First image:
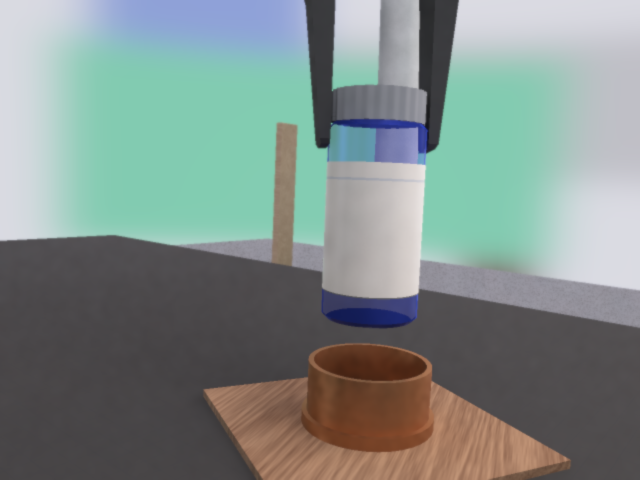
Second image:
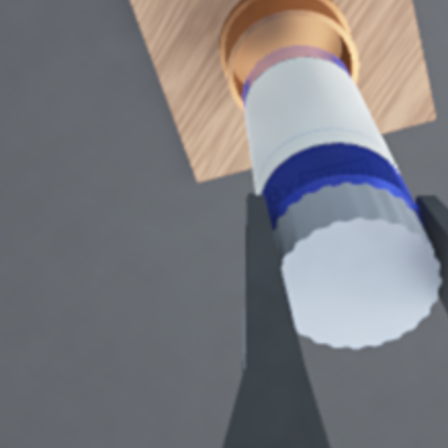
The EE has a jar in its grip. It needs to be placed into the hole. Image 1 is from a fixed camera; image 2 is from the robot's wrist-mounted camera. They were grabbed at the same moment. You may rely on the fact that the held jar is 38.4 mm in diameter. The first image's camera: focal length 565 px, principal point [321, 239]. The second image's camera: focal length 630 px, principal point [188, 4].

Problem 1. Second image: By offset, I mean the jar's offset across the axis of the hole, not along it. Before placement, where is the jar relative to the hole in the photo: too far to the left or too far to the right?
It's too far to the left.

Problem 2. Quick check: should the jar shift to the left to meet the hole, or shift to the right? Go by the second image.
It should shift to the right.

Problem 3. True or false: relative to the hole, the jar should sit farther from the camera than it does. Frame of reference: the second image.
True
